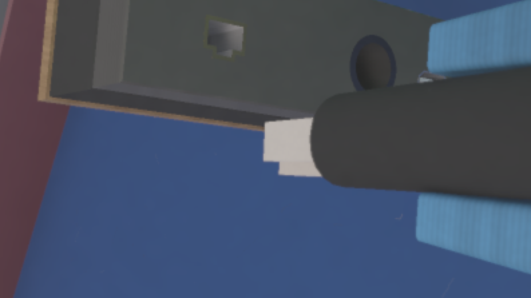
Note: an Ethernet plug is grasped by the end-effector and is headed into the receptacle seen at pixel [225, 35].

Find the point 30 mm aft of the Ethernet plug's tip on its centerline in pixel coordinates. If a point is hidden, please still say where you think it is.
(445, 138)
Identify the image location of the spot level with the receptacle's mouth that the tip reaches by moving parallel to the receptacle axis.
(142, 141)
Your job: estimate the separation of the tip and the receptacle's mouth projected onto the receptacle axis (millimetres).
52.6 mm
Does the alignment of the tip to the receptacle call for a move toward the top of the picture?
Yes
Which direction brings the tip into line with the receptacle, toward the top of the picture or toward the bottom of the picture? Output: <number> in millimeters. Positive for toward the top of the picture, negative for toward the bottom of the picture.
+24.8
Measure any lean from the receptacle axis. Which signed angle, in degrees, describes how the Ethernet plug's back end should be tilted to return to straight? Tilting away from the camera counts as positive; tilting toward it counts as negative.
+5°
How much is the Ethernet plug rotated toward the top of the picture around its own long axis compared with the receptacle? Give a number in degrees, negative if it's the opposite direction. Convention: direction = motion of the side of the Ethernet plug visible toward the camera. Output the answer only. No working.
-2
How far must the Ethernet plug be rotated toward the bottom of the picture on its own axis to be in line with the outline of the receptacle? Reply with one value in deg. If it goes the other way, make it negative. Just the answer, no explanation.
-2
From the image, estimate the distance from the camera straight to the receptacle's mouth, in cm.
16.6 cm
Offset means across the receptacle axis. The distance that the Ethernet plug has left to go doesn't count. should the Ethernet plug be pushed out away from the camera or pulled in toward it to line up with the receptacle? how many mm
pushed out away from the camera, 30.4 mm
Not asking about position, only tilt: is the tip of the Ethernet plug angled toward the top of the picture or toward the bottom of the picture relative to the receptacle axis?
Down
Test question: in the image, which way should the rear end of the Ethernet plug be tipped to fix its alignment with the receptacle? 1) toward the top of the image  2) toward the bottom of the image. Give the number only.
2
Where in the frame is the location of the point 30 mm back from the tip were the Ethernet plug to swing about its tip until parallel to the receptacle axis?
(461, 146)
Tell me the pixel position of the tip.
(291, 143)
